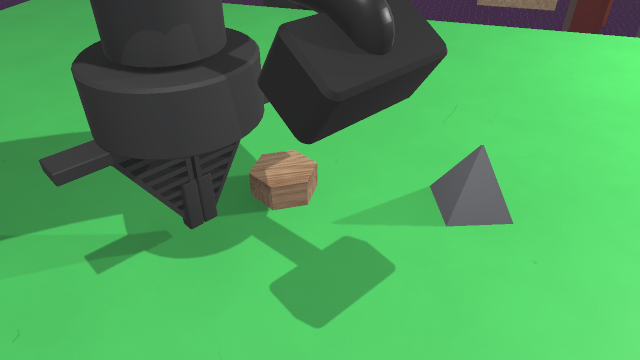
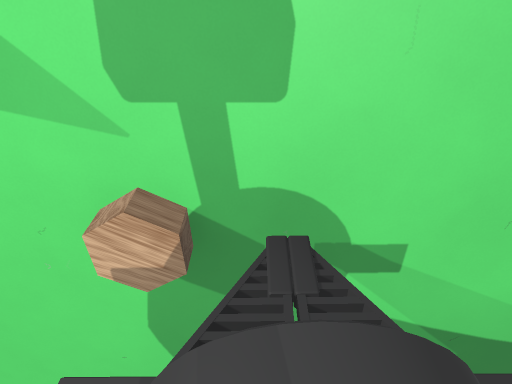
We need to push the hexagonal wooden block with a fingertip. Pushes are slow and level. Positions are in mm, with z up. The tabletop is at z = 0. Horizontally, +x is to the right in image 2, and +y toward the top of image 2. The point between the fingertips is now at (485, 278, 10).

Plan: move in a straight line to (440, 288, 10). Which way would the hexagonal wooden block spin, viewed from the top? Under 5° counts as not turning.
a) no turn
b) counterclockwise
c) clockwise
b

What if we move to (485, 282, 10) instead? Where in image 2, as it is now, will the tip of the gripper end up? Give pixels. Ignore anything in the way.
(287, 234)

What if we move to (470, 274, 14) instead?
(249, 257)
